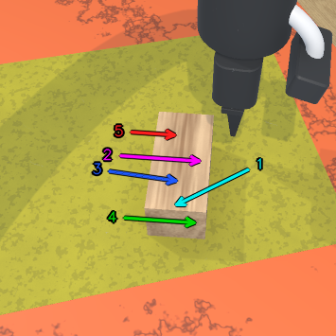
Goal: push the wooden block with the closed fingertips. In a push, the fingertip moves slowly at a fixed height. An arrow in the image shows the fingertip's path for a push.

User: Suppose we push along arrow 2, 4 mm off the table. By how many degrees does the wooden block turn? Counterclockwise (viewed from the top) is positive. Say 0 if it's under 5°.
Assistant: -39
